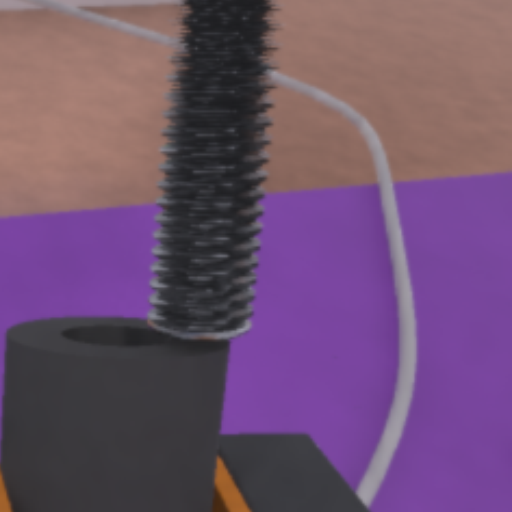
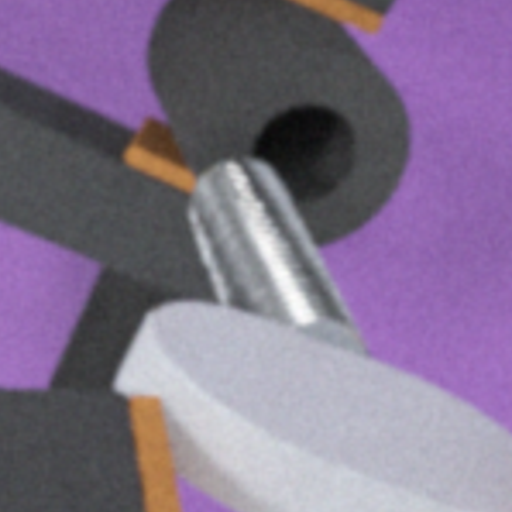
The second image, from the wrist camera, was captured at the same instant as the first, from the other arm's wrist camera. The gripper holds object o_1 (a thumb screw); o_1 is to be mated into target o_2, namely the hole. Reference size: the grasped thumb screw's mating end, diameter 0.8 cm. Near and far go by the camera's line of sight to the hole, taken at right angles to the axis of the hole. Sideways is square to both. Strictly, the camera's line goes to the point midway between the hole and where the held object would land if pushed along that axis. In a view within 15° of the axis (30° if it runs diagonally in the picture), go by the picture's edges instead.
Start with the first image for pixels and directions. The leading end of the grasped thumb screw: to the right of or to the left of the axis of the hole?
right

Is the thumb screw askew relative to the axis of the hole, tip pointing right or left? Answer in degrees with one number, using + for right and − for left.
+1

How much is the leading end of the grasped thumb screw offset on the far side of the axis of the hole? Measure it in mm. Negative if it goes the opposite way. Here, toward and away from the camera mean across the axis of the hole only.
-2

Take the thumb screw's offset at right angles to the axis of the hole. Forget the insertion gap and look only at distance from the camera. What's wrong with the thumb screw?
Too close to the camera.

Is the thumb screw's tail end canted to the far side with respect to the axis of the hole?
no

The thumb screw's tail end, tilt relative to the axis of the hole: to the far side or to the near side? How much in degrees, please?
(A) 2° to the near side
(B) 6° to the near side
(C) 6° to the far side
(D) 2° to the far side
B

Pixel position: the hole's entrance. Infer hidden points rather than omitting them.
[115, 335]

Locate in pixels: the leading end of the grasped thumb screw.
[198, 327]

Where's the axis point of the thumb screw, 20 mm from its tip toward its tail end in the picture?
[222, 58]

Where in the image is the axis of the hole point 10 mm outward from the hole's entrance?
[125, 211]

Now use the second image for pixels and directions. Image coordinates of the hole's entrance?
[303, 154]

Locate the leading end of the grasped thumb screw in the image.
[236, 202]

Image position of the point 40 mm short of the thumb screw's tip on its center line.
[334, 425]

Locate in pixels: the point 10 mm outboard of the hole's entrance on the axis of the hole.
[335, 204]

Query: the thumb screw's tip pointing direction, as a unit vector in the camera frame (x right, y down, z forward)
[0.02, -0.43, 0.90]

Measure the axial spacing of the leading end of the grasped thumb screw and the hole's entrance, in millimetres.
1 mm

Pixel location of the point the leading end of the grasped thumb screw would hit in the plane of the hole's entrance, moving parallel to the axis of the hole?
[233, 195]

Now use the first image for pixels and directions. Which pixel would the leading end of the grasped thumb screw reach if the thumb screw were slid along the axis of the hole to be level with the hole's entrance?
[196, 344]

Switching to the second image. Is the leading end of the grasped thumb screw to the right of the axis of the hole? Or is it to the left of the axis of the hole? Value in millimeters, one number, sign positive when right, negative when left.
-7

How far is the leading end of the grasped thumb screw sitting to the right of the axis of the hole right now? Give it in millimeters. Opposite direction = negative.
-7

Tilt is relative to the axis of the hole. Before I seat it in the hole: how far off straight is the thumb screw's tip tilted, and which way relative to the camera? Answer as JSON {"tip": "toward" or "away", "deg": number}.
{"tip": "away", "deg": 6}

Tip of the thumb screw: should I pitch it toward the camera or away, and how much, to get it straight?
Toward, 6°
